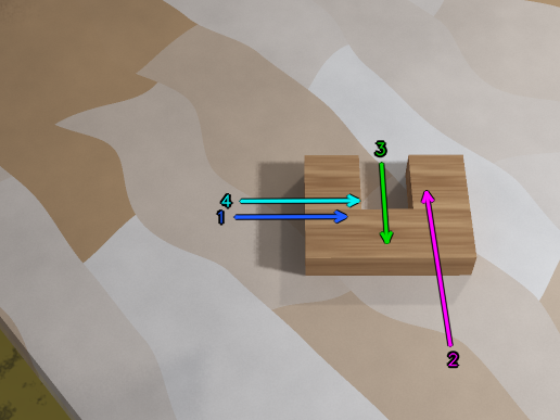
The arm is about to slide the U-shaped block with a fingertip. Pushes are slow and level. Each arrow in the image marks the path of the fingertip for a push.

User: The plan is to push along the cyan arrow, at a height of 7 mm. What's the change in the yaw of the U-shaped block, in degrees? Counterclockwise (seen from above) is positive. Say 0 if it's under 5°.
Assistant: -24
